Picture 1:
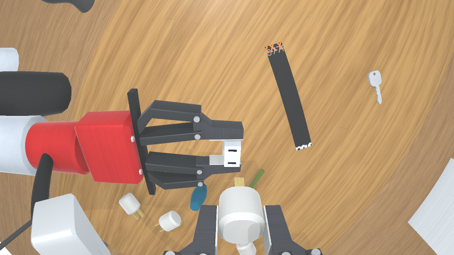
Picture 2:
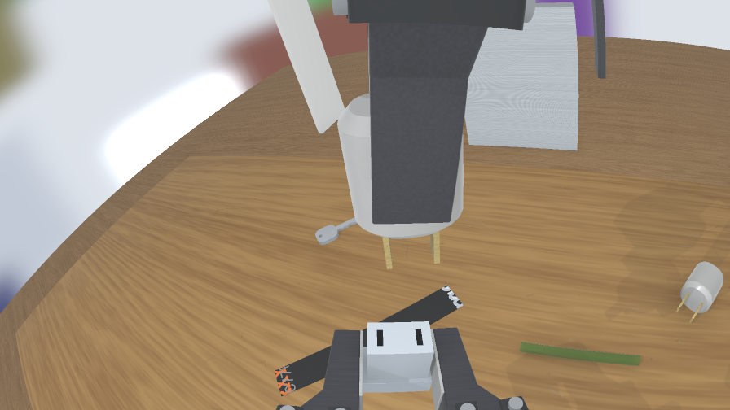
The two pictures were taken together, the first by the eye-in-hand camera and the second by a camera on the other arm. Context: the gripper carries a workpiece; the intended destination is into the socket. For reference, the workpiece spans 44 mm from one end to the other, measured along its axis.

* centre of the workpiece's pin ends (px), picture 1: (238, 185)
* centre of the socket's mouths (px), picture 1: (232, 157)
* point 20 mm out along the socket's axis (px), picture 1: (232, 173)
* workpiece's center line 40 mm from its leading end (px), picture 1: (241, 227)
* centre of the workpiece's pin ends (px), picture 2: (412, 259)
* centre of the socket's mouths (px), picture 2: (399, 337)
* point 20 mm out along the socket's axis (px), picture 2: (404, 296)
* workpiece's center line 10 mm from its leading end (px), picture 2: (410, 230)
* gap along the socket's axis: 3.1 cm
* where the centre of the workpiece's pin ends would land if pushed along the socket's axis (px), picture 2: (404, 328)
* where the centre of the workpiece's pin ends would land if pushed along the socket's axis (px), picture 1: (236, 158)

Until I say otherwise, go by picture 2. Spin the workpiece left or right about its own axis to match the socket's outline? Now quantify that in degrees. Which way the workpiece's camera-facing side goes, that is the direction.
0 degrees

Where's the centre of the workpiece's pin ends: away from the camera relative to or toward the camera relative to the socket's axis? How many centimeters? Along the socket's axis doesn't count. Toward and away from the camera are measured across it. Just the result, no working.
away, 0.4 cm

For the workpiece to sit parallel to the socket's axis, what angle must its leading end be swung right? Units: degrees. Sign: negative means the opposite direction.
-8

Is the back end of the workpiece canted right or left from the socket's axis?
left

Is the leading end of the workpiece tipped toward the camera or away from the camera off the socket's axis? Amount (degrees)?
away, 2 degrees

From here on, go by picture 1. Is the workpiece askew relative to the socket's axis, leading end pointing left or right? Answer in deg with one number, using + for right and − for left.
0
